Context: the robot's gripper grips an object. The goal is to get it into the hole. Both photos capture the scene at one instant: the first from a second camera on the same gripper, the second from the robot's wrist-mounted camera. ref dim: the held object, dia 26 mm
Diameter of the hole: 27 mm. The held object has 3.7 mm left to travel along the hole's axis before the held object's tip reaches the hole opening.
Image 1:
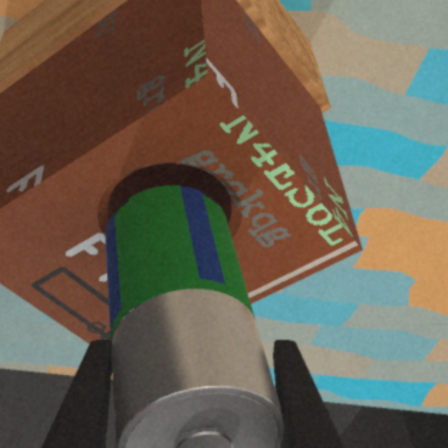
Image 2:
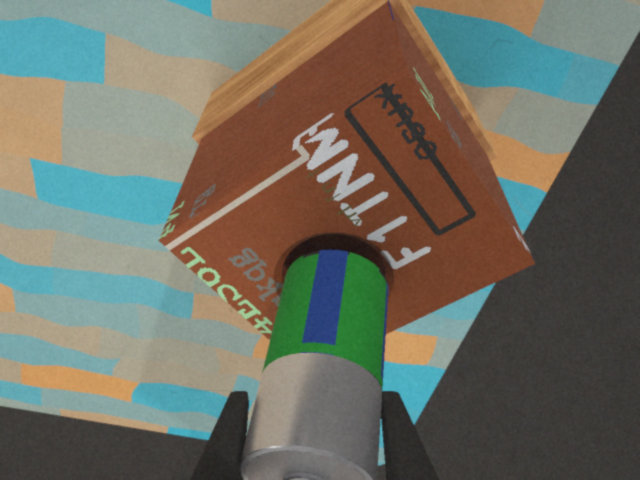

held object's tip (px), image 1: [167, 234]
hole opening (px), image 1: [170, 217]
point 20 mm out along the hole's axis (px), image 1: [170, 290]
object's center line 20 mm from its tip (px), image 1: [178, 302]
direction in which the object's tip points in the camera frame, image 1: [-0.14, -0.55, 0.83]
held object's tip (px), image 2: [336, 286]
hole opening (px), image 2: [333, 280]
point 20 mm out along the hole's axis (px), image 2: [333, 337]
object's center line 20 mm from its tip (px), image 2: [326, 351]
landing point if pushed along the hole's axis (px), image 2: [336, 276]
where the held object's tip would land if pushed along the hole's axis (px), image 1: [166, 221]
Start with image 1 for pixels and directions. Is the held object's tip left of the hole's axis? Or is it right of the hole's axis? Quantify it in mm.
0.7 mm left
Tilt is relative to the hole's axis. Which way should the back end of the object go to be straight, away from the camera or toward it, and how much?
Away from the camera, 6.3 degrees.
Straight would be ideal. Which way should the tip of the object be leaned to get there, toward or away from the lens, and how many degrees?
Toward the lens, 6.3°
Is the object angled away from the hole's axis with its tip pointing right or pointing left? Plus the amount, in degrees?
6.0° left
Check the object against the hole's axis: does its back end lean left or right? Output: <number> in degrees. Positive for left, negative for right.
-6.0
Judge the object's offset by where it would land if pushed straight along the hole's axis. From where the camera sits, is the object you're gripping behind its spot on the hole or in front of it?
Behind
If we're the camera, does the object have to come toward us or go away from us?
toward us
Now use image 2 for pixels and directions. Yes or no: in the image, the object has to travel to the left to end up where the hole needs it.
Yes
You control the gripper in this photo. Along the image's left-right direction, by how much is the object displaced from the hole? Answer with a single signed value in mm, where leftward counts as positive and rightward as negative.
-0.7 mm
